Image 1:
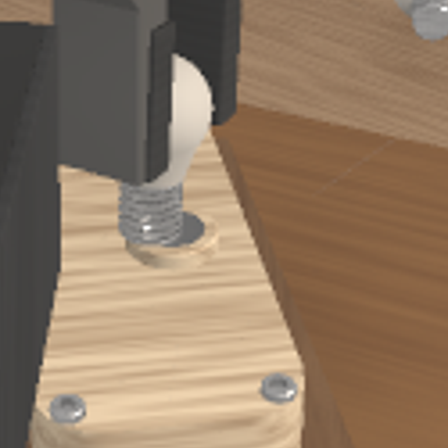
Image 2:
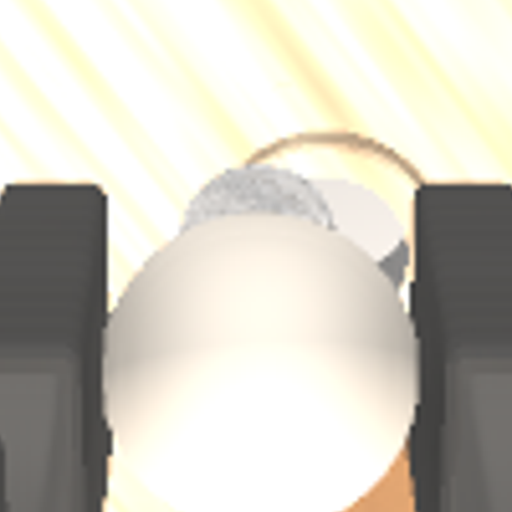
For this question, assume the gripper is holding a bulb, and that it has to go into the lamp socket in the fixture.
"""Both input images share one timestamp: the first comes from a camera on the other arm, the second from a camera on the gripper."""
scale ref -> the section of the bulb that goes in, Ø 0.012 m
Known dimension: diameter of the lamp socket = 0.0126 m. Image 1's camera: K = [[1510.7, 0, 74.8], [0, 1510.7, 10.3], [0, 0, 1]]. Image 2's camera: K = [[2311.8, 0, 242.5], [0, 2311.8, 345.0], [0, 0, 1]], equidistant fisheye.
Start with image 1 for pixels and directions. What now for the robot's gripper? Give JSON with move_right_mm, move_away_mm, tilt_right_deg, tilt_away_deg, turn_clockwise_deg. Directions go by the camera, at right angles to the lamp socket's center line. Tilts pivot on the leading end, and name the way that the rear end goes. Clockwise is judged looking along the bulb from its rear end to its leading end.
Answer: {"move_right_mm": 4.1, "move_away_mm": 3.5, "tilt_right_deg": -2, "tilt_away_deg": -5, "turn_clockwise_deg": 0}
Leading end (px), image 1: x=149, y=231
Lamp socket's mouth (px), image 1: x=171, y=228
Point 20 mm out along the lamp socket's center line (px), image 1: x=171, y=135
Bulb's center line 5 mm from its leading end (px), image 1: x=150, y=207
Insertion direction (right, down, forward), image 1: [0.03, 0.90, 0.43]
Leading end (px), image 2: x=257, y=235
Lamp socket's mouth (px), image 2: x=326, y=254
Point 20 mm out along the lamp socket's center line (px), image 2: x=307, y=362
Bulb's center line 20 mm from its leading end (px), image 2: x=259, y=341
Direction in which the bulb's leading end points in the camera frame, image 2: [0.00, -0.40, 0.92]
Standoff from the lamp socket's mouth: 1.5 mm
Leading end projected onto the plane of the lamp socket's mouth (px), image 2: x=259, y=227
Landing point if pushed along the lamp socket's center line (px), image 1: x=149, y=238
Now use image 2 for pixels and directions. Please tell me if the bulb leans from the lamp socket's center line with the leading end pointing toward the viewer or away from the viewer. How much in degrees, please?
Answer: 1° away
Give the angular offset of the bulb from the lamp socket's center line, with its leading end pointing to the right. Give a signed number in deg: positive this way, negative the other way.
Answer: -5
